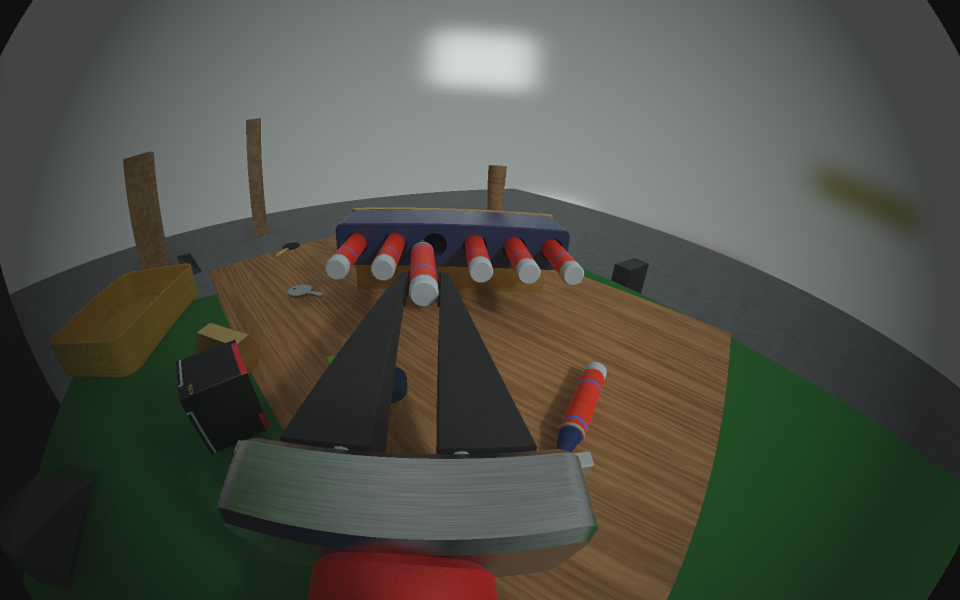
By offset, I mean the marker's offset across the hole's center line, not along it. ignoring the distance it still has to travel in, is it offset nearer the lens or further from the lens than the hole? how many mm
nearer the lens, 2 mm
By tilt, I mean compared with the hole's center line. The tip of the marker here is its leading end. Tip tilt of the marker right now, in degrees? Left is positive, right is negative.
+5°
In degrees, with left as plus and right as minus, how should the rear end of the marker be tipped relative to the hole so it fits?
+5°
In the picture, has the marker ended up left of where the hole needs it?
Yes
